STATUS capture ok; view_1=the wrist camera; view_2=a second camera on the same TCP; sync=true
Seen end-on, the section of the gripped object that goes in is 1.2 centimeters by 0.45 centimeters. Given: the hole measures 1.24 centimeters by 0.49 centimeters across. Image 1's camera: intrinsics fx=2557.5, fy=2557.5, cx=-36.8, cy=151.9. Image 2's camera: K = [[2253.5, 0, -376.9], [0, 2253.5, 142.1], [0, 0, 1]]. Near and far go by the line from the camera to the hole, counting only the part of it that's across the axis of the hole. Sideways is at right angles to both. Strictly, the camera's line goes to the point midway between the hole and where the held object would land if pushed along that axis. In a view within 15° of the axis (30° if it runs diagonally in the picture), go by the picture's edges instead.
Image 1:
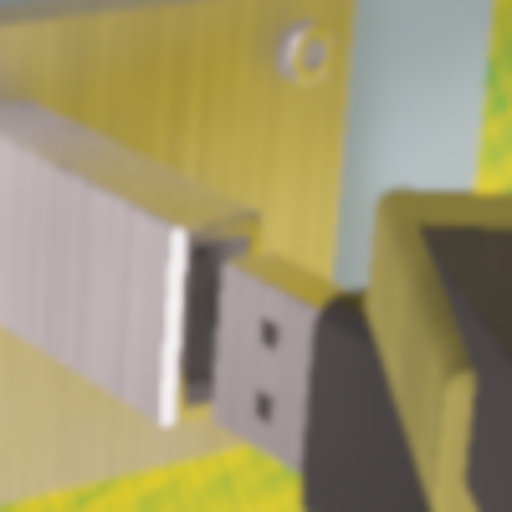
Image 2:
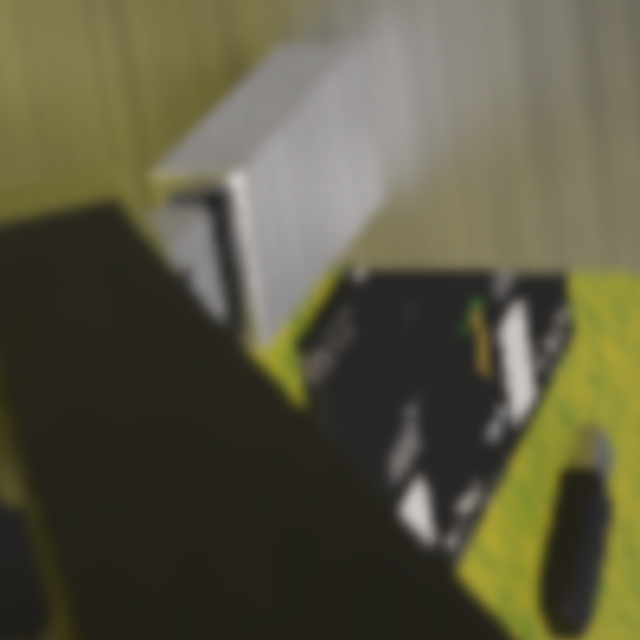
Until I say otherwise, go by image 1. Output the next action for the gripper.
It's lined up and straight, so guide it straight in.
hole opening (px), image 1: [216, 322]
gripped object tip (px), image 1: [241, 336]
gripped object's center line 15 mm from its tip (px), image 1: [383, 414]
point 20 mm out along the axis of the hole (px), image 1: [404, 426]
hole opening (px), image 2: [206, 263]
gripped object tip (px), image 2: [192, 278]
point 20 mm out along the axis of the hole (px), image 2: [105, 377]
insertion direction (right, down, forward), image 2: [0.56, -0.37, 0.74]
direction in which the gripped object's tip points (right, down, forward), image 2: [0.56, -0.37, 0.74]
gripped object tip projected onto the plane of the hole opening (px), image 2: [206, 262]
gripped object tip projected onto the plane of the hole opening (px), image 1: [216, 322]
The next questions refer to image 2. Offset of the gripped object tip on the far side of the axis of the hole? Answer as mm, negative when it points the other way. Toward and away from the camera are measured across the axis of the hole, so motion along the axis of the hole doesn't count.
0.0
